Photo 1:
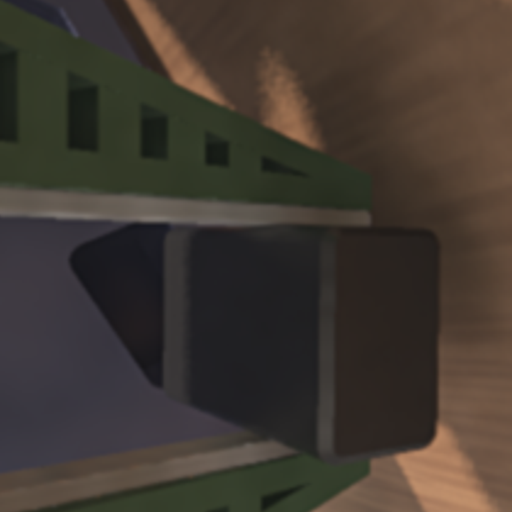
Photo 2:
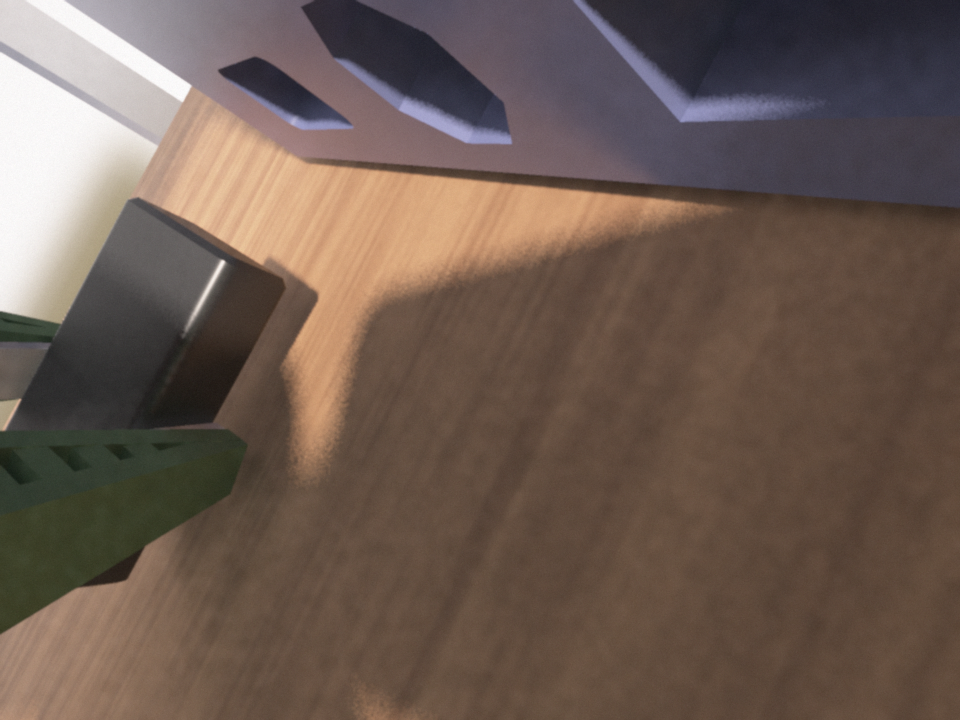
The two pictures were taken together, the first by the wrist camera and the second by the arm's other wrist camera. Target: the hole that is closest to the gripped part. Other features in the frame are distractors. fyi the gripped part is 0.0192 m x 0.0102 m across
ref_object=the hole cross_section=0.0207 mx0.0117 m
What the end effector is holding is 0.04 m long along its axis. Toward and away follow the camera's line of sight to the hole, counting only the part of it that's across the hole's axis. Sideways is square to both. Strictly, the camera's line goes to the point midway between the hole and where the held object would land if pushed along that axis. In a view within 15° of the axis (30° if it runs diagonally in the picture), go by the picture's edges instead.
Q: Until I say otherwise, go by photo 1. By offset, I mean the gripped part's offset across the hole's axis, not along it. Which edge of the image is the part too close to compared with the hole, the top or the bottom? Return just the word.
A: bottom

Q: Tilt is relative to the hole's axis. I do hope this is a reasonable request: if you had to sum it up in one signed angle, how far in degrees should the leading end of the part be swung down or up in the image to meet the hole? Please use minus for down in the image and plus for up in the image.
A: -2°

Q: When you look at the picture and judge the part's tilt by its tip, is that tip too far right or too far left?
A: The tip is too far left.

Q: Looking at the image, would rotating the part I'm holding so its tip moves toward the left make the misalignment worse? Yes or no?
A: Yes

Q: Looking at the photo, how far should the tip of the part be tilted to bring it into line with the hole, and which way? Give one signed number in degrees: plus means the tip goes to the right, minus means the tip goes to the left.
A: 3°

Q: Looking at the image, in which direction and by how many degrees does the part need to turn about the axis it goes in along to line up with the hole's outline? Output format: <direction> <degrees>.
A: counterclockwise 29

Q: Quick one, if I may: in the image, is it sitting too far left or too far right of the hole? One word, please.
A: right
